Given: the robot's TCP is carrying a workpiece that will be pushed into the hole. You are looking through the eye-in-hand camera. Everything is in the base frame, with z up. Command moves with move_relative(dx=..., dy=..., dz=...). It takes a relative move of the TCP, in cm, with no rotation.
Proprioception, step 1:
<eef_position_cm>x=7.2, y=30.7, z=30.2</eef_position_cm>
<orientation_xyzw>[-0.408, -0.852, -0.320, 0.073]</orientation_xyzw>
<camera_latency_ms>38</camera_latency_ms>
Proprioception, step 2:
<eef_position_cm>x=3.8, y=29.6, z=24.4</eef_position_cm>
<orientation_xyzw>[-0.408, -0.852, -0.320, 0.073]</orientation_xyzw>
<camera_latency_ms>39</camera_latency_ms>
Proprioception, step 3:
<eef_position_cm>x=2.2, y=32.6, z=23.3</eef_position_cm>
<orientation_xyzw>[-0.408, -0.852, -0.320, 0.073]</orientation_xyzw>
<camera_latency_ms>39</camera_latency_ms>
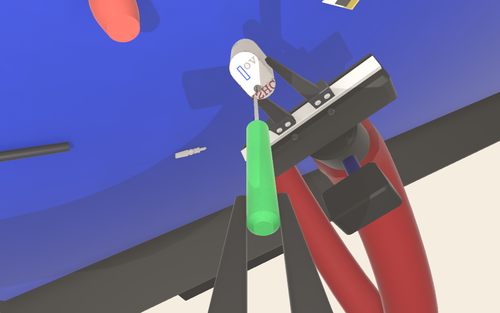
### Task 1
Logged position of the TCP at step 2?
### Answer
x=3.8, y=29.6, z=24.4
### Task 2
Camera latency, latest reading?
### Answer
39 ms
